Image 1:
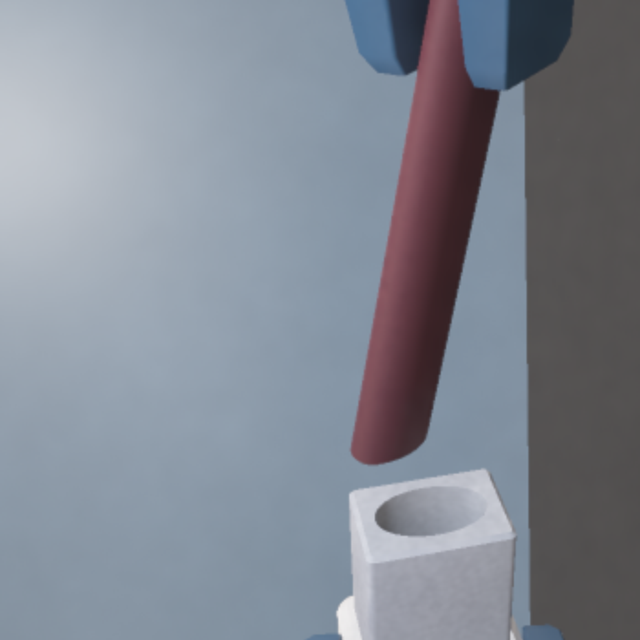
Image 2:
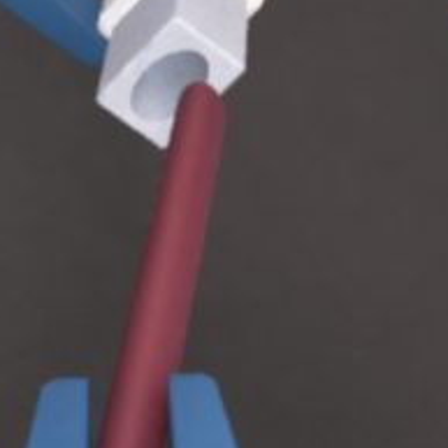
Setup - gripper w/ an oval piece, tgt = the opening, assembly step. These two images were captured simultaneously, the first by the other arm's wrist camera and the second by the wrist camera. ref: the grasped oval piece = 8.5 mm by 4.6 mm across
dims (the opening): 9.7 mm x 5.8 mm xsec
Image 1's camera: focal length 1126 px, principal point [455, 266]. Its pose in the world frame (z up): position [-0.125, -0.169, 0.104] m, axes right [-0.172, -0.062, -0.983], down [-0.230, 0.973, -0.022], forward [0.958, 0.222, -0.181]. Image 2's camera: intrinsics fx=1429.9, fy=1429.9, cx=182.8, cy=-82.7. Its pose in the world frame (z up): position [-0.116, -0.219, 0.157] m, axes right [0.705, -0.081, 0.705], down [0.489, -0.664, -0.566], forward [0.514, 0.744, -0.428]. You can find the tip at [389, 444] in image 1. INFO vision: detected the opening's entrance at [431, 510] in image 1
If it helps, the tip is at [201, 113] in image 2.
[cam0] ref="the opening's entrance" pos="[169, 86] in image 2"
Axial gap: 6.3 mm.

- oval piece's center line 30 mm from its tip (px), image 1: [457, 96]
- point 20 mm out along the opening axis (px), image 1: [432, 311]
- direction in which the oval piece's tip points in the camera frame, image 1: [-0.18, 0.88, 0.43]
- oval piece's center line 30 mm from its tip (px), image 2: [143, 388]
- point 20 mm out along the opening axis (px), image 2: [151, 216]
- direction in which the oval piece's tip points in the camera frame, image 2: [0.15, -0.57, 0.81]
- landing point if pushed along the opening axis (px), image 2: [205, 76]
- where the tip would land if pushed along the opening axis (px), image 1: [390, 502]
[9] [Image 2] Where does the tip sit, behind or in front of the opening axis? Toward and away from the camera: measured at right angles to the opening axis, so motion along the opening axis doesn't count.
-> in front
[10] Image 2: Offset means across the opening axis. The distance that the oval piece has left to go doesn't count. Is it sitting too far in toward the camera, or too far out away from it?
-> Too far in toward the camera
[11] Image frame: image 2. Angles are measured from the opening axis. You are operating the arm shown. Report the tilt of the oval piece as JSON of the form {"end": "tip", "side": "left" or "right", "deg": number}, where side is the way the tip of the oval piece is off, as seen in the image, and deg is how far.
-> {"end": "tip", "side": "right", "deg": 4}
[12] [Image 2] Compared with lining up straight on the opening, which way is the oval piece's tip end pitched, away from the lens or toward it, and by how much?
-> Toward the lens, 10°
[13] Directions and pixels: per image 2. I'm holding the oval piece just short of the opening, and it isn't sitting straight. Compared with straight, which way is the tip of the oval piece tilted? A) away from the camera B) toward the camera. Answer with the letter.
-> B
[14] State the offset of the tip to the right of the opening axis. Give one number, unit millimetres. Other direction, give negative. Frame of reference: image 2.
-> +3.3
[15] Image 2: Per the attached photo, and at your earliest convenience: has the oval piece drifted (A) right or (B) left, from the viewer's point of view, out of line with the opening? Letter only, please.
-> A
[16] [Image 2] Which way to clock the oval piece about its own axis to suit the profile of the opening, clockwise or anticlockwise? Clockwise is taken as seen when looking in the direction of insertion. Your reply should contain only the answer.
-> clockwise
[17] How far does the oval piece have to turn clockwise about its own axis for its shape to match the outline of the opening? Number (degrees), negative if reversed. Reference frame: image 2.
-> +39
